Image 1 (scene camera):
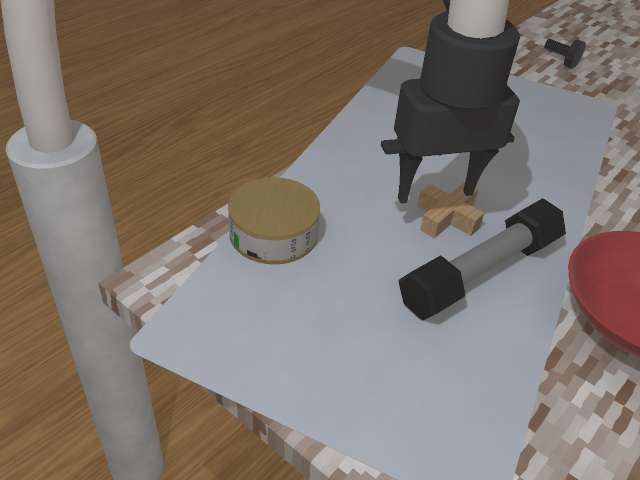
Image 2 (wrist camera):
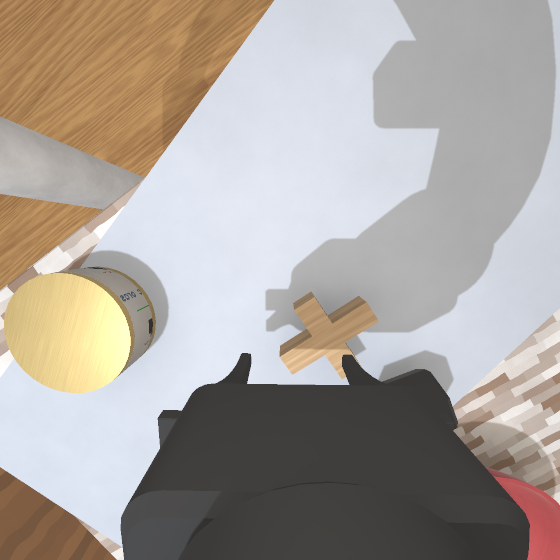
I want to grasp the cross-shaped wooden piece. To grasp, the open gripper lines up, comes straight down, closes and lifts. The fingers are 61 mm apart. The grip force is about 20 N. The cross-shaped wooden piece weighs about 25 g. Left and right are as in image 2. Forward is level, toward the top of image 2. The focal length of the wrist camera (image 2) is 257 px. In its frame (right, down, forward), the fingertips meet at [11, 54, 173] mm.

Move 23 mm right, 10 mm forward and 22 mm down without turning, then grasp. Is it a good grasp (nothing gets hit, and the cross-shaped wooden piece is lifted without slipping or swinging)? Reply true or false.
true
